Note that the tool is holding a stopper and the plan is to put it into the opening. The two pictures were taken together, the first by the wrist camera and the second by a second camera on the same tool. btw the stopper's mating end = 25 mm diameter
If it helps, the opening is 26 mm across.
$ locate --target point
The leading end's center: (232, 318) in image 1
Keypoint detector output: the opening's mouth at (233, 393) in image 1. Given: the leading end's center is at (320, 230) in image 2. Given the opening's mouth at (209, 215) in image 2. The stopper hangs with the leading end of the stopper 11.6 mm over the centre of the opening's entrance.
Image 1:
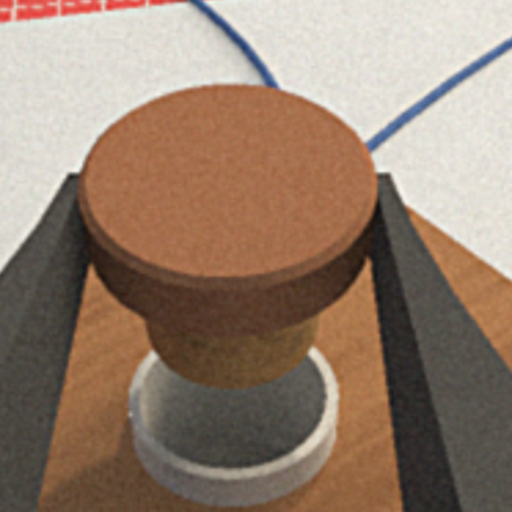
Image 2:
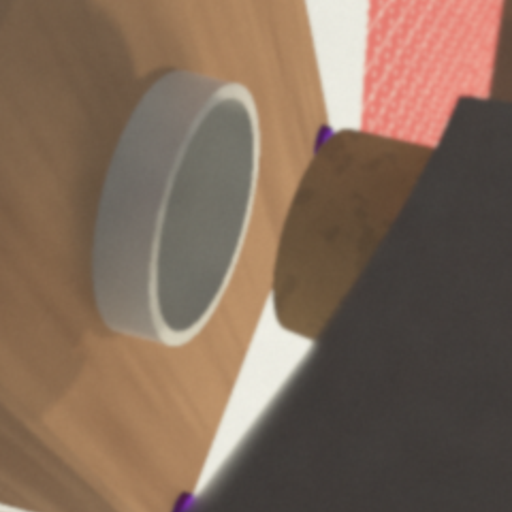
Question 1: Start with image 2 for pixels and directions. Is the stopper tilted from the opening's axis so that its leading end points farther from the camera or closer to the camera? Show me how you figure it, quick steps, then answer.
Leading end at (320, 230)
10 mm back along its center line: (405, 257)
If it were straight, that would be at (408, 252)
The difference has a component of 1.4 px closer to the camera
At about 1.52 px/mm, that's 1.4 / 1.52 = 0.9 mm
Its rear end leans asin(0.9 / 10) = 5° that way, so its leading end points farther from the camera
Final answer: farther
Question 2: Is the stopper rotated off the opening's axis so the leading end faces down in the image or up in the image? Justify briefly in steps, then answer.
Leading end at (320, 230)
10 mm back along its center line: (405, 257)
If it were straight, that would be at (408, 252)
The difference has a component of 5.1 px down in the image
At about 9.21 px/mm, that's 5.1 / 9.21 = 0.6 mm
Its rear end leans asin(0.6 / 10) = 3° that way, so its leading end points up in the image
Final answer: up
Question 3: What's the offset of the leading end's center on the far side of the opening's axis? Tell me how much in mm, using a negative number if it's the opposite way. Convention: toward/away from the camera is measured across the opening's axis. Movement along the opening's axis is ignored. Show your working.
Image 2: leading end at (320, 230), opening at (209, 215)
Image 1: leading end at (232, 318), opening at (233, 393)
Let g be the gap along the axis, d the offset away from image 2's camera, and s the offset downward in image 2
s ≈ -1.5 mm
In image 2 it looks 11.9 mm out along the axis: 0.95 g + 0.32 d = 11.9
In image 1 it looks 0.2 mm across the axis (right is positive): 0.53 d + 0.85 s = 0.2
Solving: g = 11.6 mm, d = 2.8 mm
Final answer: 2.8
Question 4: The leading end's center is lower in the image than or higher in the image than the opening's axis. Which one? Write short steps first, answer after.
Leading end at (320, 230), opening at (209, 215)
Gap along the axis ≈ 11.6 mm
Pushed straight in, it lands at (220, 204)
Its miss has a component of 13.3 px up in the image
Scale that way ≈ 9.17 px/mm
Offset = 13.3 / 9.17 = 1.5 mm
Final answer: higher
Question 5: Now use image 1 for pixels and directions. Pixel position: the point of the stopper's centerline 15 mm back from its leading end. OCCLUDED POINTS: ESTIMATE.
(230, 242)
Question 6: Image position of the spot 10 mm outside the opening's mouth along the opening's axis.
(231, 343)
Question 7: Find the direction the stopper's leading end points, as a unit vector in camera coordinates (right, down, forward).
[0.00, 0.70, 0.72]
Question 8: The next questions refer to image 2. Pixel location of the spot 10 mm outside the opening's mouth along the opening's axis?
(297, 238)
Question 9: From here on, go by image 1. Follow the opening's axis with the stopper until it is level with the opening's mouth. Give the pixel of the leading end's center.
(234, 376)
